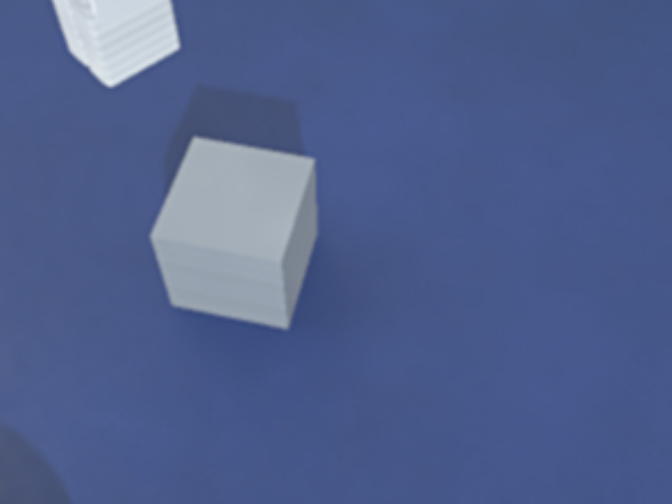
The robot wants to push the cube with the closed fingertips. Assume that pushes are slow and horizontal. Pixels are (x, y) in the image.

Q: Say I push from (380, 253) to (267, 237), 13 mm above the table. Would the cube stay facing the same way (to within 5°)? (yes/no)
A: yes
